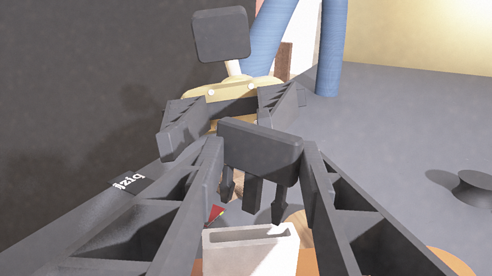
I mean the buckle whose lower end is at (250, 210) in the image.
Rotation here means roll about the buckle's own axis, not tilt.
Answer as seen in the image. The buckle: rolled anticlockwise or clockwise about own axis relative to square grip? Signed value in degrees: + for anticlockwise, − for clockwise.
-27
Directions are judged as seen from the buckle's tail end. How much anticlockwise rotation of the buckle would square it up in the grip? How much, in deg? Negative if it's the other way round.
27
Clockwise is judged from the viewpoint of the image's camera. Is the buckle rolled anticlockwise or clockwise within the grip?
clockwise
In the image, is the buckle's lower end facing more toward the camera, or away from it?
away
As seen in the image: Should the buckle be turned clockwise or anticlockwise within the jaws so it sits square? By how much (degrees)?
anticlockwise, 27 deg
